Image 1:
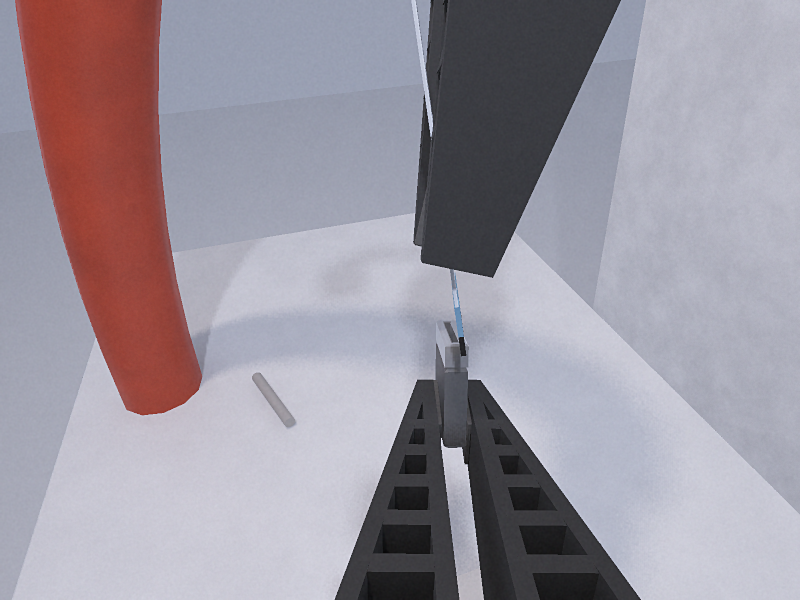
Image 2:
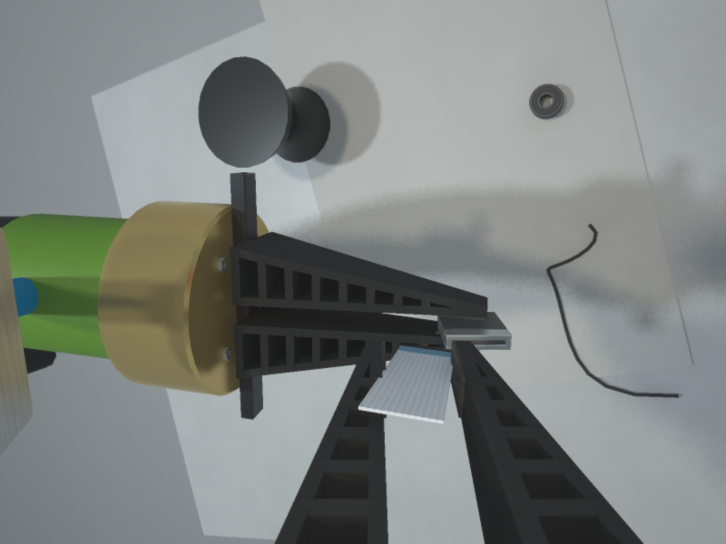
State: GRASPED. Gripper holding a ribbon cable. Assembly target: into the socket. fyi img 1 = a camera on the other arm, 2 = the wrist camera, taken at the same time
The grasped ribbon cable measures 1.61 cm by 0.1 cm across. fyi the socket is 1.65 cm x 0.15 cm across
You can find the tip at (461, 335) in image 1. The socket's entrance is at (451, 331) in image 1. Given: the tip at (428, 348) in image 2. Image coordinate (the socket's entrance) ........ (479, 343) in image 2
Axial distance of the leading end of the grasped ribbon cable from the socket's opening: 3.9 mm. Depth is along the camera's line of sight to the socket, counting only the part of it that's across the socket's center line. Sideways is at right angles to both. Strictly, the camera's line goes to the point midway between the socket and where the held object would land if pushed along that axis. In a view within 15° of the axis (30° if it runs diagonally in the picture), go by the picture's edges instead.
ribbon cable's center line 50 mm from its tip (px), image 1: (422, 61)
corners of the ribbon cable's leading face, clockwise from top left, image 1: (456, 316), (461, 316), (466, 355), (461, 356)
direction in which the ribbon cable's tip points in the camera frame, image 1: [0.17, 0.90, 0.41]
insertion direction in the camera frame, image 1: [0.00, 0.97, 0.22]
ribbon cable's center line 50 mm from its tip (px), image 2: (406, 399)
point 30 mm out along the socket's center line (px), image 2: (503, 387)
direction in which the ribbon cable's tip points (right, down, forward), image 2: [0.22, -0.06, 0.97]
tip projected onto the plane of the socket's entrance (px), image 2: (427, 343)
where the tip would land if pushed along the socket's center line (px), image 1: (460, 353)
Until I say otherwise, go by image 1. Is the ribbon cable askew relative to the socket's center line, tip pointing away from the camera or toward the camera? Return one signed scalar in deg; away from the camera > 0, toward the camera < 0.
13
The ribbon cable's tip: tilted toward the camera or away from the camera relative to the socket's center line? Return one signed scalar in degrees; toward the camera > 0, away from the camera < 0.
-13
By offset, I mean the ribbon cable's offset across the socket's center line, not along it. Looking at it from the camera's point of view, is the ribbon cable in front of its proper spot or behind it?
front
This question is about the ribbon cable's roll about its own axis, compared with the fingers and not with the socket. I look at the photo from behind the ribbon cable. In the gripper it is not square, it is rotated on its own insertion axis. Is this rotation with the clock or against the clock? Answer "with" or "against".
with
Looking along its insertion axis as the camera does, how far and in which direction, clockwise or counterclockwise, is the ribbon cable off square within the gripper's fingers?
It's 6° clockwise off square in the fingers.
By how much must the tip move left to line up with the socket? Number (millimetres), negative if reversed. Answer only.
2.1
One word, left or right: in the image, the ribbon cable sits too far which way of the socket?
right
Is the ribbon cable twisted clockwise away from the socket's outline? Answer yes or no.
Yes
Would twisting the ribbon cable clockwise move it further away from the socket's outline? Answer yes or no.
Yes
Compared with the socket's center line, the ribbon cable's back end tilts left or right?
left
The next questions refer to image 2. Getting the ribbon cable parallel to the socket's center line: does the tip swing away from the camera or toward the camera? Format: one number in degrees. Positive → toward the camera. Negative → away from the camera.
14
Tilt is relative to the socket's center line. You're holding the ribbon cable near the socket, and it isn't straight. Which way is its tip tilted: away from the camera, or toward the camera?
away
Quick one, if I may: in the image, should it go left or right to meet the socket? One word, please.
right
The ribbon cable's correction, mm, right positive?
14.7 mm
